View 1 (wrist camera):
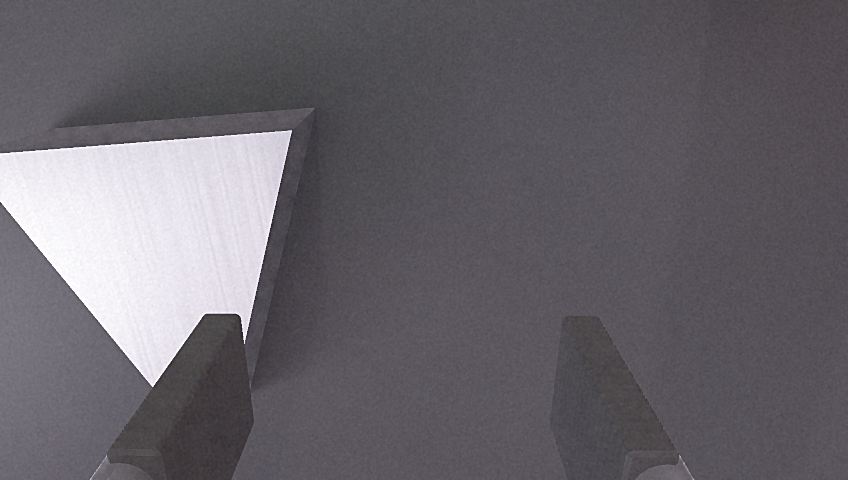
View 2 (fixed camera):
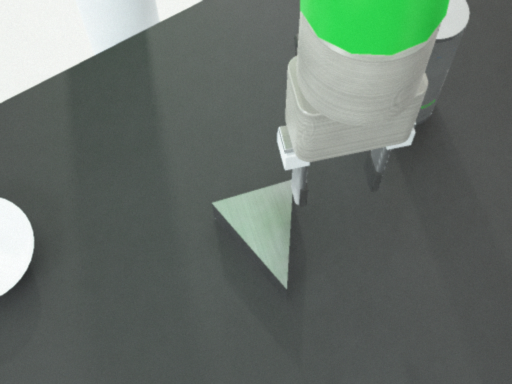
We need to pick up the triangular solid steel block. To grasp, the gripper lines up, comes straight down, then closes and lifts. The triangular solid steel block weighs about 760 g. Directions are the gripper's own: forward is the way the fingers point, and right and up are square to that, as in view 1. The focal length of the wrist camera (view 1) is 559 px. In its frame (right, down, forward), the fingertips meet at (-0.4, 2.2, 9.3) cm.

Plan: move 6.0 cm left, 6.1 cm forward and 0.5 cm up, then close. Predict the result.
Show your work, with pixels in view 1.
Open fingertips: (82, 214) and (278, 216)
Their height above the table: 1.1 cm
Way in: a finger hits the triangular solid steel block at (30, 237).
Answer: A finger hits the triangular solid steel block on the way in.

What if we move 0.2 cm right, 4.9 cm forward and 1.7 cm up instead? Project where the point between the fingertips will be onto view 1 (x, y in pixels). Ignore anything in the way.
(417, 188)

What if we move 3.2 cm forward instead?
(406, 285)
